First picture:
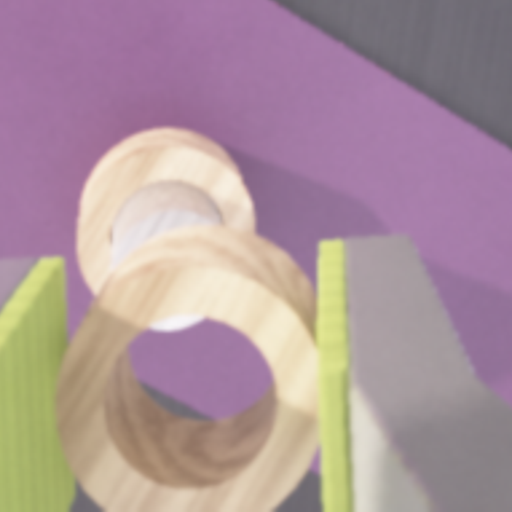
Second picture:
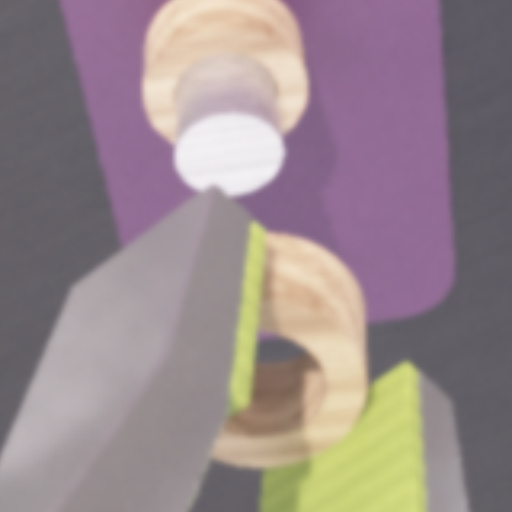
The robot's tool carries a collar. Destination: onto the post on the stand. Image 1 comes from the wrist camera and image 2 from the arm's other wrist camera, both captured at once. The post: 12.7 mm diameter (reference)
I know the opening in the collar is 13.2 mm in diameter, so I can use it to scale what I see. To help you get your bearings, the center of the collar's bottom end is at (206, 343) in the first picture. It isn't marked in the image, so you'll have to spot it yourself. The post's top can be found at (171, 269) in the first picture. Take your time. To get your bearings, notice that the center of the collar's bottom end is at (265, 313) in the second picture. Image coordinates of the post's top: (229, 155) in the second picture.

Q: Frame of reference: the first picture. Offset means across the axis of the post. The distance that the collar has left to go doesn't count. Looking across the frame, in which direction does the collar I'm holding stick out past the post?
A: To the right.

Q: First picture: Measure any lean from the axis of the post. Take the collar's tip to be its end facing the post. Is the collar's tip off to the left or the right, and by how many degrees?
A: The right, 11°

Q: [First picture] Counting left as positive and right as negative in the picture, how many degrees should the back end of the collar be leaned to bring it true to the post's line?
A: -11°

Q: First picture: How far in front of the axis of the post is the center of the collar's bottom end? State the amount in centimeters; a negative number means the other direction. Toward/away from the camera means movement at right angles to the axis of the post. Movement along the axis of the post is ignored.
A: 0.18

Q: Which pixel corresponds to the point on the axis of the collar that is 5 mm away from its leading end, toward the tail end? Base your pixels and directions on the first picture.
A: (199, 371)

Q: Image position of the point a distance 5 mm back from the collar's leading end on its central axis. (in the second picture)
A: (262, 348)

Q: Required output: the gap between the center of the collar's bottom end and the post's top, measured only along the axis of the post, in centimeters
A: 2.35 cm

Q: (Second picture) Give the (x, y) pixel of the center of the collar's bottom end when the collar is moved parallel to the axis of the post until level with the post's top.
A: (253, 154)

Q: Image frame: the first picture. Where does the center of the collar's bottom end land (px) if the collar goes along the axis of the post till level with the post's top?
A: (189, 248)

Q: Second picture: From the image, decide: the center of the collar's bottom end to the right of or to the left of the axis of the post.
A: Right

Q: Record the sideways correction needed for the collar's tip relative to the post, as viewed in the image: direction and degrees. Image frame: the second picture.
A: Left, 7°

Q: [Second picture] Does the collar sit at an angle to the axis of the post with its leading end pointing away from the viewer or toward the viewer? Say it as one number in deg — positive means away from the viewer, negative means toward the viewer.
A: 9

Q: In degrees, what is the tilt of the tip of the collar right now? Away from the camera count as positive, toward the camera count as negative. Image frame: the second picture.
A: +9°
